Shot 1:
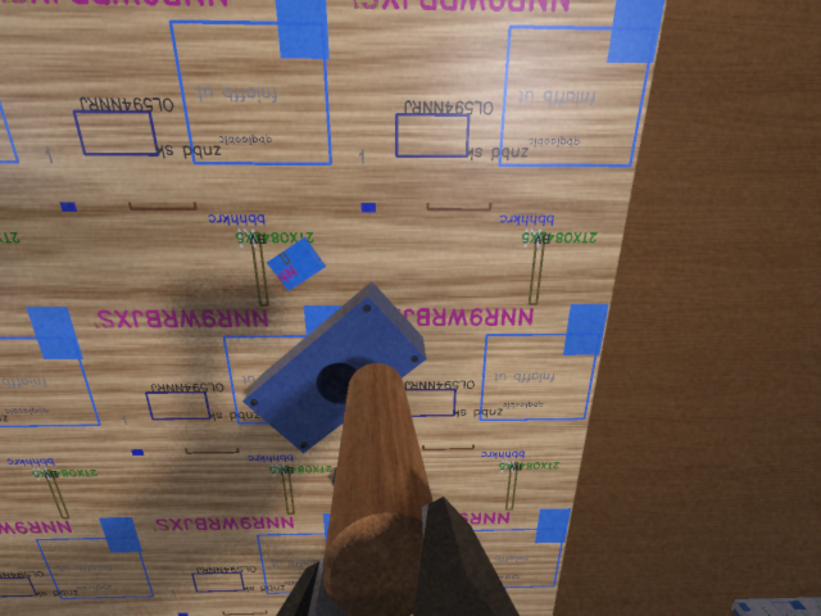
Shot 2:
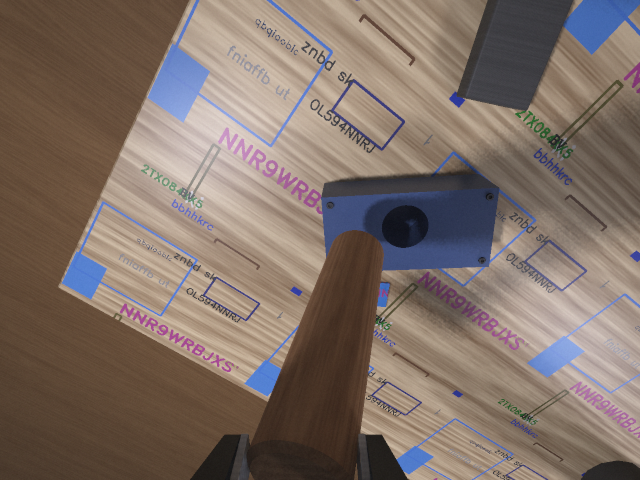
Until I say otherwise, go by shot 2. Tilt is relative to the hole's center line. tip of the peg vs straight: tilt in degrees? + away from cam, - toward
-2°
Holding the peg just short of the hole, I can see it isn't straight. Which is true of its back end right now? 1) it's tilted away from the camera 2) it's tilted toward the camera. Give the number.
1
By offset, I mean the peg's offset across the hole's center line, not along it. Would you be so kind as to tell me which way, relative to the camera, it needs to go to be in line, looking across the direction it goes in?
Away from the camera
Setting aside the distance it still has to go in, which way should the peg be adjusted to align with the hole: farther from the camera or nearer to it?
Farther
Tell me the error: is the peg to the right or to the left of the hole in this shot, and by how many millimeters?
To the left, 31.7 millimeters
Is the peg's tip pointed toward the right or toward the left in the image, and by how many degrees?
Toward the right, 10°
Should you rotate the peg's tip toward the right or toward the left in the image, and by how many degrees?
Toward the left, 10°
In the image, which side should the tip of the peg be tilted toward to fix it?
Left
